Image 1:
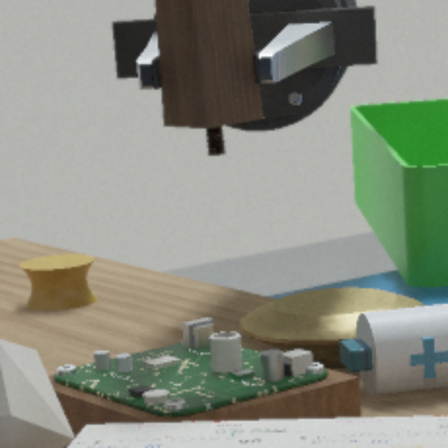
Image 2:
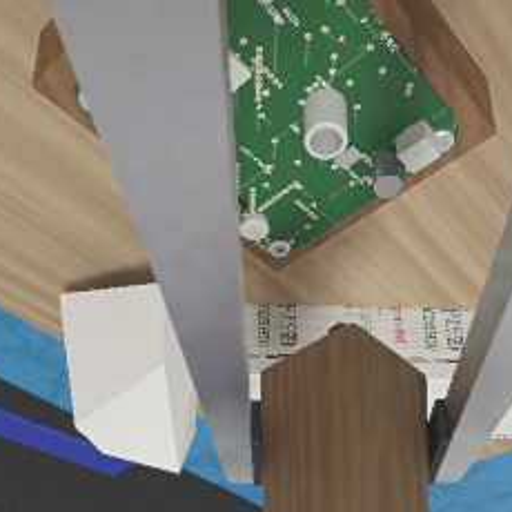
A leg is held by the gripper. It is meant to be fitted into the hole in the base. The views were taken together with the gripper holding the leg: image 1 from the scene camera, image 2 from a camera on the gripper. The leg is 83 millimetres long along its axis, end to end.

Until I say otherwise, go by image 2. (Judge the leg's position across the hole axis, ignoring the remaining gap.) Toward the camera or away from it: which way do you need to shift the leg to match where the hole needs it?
Away

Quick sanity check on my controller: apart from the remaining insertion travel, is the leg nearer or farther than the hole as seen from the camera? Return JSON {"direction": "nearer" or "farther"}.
{"direction": "nearer"}

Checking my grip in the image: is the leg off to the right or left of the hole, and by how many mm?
Right, 1.7 mm

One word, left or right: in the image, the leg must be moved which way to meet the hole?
left
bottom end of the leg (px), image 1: [216, 154]
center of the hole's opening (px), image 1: [224, 335]
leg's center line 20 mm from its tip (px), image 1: [210, 90]
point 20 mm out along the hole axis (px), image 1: [219, 274]
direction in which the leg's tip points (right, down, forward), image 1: [0.09, 0.94, 0.32]
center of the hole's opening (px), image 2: [326, 142]
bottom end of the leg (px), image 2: [342, 331]
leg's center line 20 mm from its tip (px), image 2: [344, 420]
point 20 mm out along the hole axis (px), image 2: [328, 208]
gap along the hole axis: 57.0 mm
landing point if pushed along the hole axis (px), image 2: [332, 121]
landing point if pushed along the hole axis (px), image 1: [230, 331]
